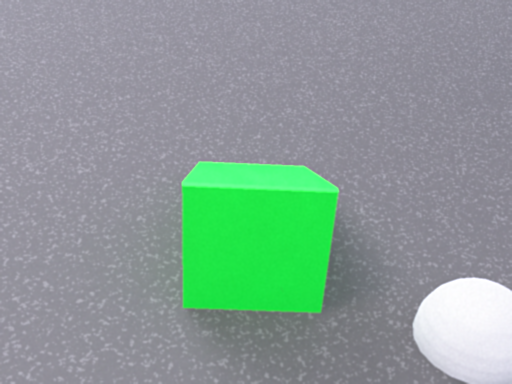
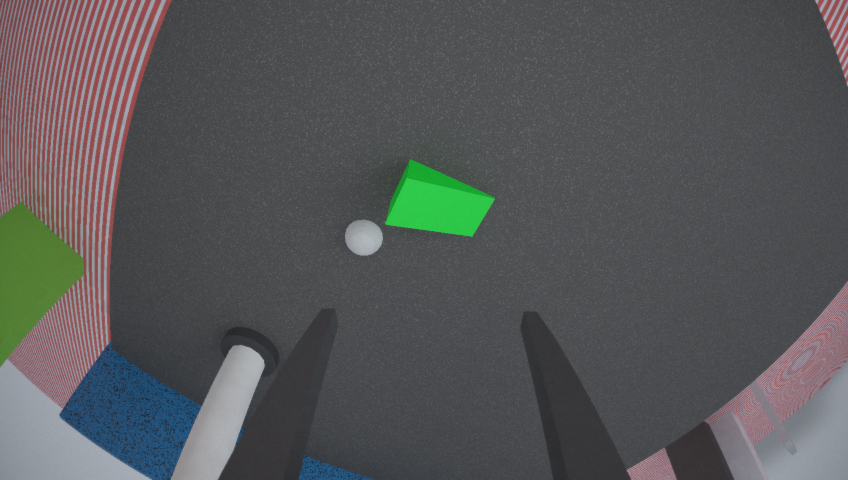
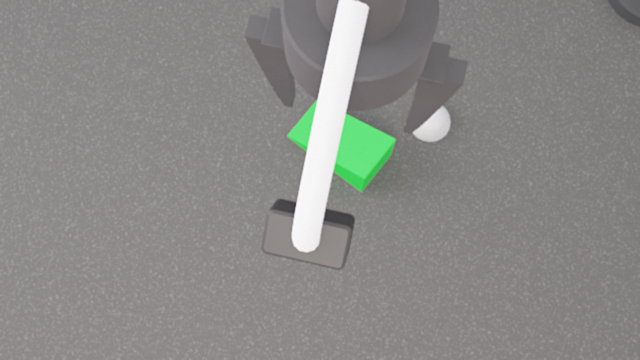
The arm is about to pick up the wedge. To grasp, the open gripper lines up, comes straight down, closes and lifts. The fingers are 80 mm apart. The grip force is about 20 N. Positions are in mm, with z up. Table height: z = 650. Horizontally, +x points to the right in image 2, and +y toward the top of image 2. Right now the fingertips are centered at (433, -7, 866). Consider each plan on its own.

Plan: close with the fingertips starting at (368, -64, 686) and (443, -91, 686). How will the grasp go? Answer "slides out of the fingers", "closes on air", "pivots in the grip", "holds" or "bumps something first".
closes on air

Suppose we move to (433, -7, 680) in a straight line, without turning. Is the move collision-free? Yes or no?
Yes

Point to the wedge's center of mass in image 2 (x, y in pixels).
(430, 200)
